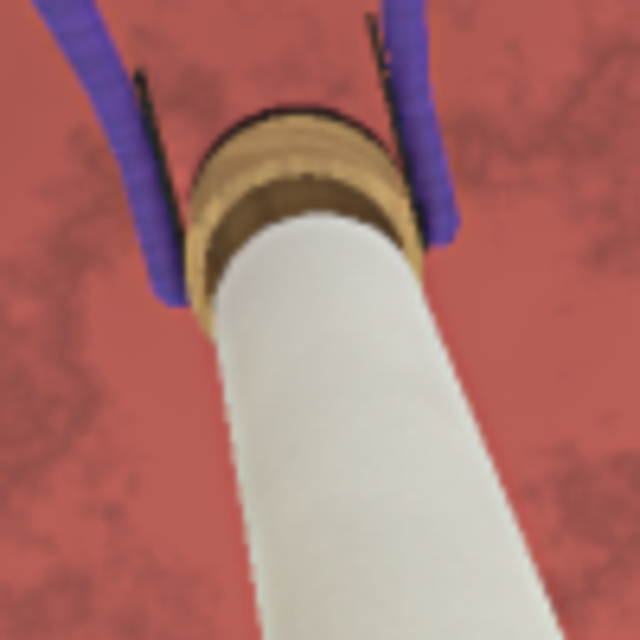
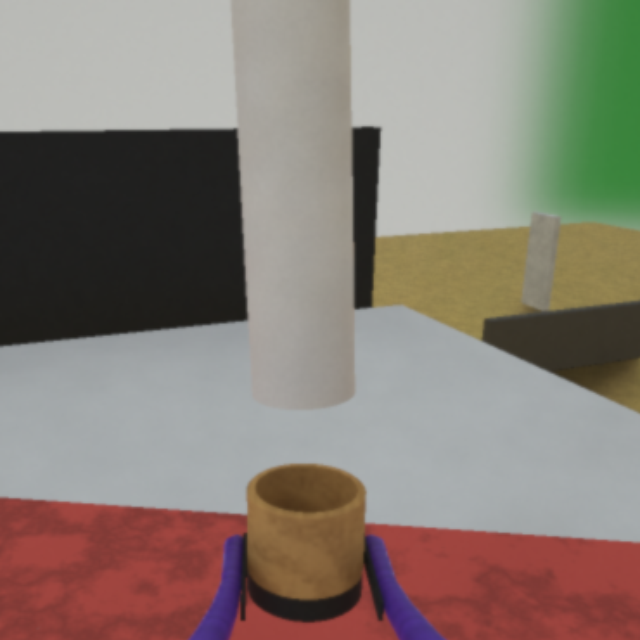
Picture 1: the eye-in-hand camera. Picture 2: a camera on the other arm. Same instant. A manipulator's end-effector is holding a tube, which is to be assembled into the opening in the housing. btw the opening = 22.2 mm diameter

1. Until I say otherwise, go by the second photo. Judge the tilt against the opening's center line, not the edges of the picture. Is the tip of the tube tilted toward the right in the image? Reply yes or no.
yes

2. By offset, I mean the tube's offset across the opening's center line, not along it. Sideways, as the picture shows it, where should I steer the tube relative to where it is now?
Further right

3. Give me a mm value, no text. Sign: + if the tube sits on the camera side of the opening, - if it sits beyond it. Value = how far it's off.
2.3
